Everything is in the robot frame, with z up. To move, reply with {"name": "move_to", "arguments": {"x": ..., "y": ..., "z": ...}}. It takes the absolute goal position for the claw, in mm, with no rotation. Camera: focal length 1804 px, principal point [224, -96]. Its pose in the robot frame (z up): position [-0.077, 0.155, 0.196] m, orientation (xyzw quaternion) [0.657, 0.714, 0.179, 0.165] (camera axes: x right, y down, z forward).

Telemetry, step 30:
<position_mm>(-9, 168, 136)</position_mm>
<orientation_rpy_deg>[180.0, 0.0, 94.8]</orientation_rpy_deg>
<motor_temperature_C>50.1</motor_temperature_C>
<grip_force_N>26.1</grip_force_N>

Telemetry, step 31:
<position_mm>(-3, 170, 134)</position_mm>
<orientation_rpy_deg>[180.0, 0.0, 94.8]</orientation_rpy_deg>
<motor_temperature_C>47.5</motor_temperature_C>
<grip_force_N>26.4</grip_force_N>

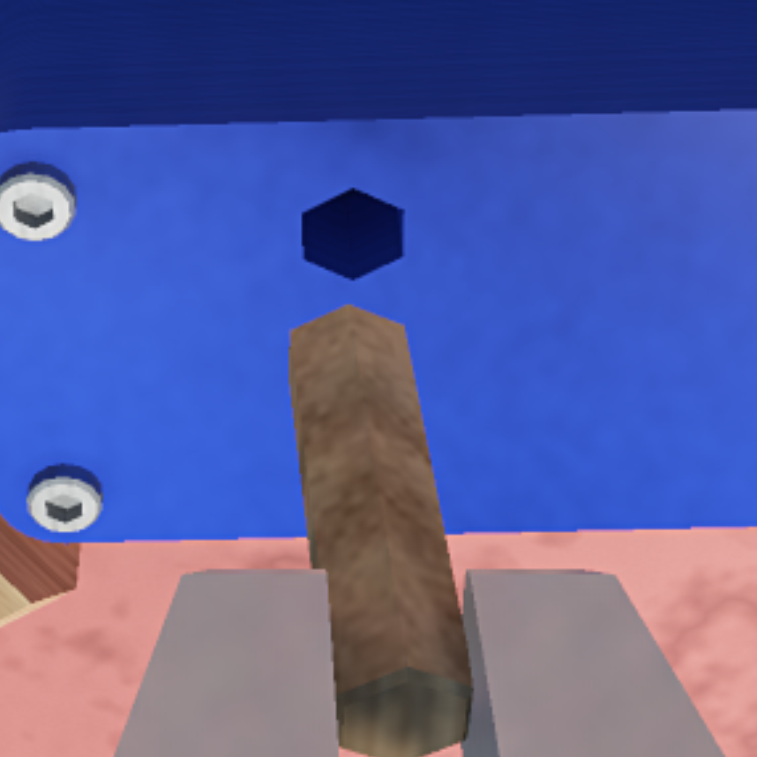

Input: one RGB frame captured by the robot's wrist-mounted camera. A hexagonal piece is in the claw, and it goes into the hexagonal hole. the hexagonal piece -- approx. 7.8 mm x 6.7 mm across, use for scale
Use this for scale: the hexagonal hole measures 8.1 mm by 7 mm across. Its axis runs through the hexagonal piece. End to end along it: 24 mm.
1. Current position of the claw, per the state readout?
(-3, 170, 134)
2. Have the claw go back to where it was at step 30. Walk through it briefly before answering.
Now at (-3, 170, 134)
Move by (-6, -2, 2)
x: -3 - 6 = -9
y: 170 - 2 = 168
z: 134 + 2 = 136
Final answer: {"name": "move_to", "arguments": {"x": -9, "y": 168, "z": 136}}
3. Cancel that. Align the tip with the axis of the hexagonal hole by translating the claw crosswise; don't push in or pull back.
{"name": "move_to", "arguments": {"x": 3, "y": 172, "z": 134}}
